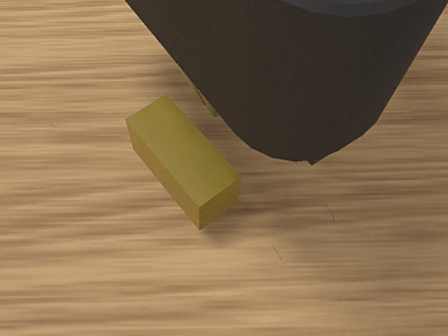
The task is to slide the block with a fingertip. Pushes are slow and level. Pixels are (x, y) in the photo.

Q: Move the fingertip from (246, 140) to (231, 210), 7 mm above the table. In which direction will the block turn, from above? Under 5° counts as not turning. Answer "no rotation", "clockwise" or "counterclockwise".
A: clockwise
